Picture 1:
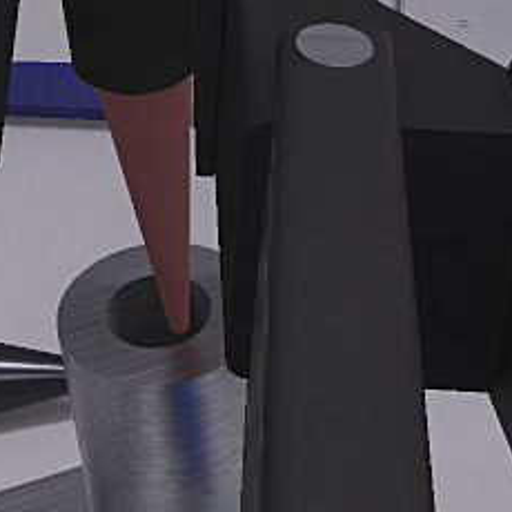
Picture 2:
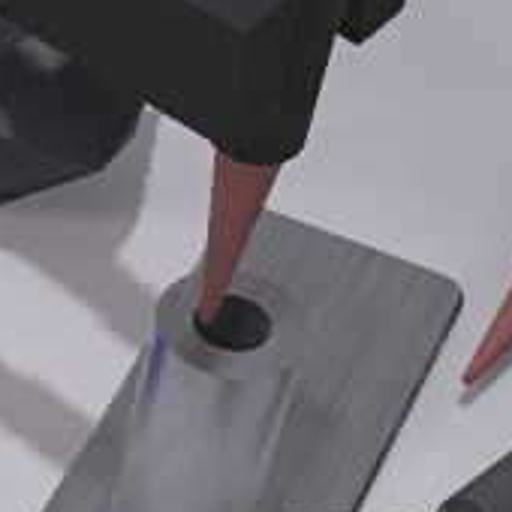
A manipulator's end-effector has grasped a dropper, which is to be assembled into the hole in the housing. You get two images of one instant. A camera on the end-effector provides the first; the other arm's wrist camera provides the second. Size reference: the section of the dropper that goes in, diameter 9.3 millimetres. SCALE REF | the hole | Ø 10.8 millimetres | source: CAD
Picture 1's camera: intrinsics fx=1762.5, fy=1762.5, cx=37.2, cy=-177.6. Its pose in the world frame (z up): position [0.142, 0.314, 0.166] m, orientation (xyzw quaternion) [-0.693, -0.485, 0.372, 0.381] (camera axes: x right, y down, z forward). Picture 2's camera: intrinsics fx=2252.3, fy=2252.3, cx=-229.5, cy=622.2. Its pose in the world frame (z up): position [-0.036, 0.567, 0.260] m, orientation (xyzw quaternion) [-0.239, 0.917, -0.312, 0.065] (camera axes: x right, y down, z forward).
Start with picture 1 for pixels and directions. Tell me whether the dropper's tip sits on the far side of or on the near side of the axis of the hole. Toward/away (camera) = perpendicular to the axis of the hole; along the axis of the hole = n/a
Near side
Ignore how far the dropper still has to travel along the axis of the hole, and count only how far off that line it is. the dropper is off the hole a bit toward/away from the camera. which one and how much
toward, 2.9 mm
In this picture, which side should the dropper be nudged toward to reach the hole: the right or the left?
It should be nudged toward the left.
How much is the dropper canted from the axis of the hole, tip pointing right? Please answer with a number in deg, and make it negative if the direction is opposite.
0.0
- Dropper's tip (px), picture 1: [179, 326]
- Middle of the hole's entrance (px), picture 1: [158, 310]
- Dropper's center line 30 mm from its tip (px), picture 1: [143, 77]
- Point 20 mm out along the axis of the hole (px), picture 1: [134, 150]
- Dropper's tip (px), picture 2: [206, 318]
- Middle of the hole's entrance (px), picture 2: [232, 322]
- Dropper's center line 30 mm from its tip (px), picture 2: [251, 148]
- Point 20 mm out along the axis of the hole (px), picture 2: [262, 212]
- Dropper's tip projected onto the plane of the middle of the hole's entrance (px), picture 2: [206, 319]
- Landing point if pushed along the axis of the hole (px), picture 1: [179, 327]
